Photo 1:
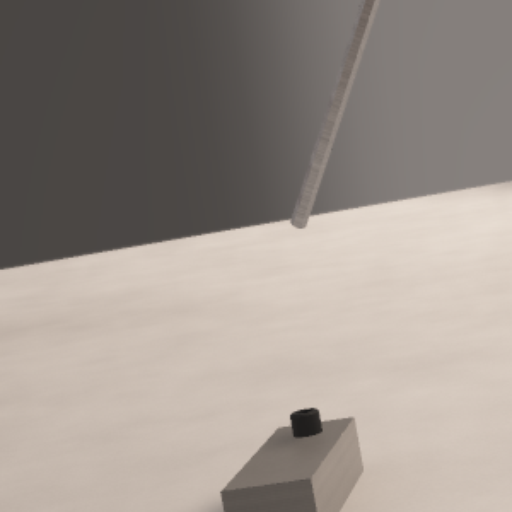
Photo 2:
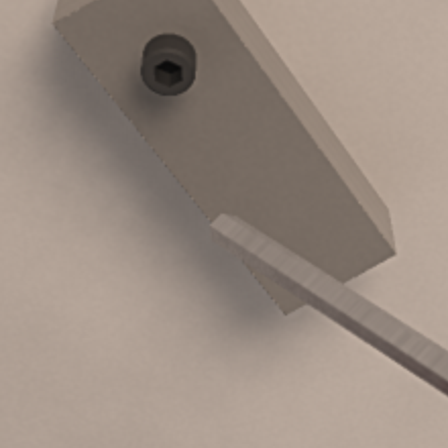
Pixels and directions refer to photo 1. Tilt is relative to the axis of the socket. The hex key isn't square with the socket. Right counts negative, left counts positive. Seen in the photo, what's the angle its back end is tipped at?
-24°

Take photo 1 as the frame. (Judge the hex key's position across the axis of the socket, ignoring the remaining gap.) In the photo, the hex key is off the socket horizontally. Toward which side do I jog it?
The left side

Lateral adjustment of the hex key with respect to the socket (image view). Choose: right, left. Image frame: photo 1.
Left

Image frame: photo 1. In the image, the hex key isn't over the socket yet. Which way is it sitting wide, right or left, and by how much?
Right, 5.5 mm

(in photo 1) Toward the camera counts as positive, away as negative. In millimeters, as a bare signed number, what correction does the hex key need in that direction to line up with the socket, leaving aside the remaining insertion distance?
-3.5

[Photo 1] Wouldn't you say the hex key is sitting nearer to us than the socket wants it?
Yes

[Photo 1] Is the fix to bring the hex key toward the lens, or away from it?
Away from the lens, 3.5 mm.

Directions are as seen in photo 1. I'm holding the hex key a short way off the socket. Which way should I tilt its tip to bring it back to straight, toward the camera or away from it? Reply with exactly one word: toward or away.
toward

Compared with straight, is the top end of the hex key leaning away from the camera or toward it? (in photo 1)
Toward

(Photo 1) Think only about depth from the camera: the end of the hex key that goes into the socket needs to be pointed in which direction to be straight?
Toward the camera
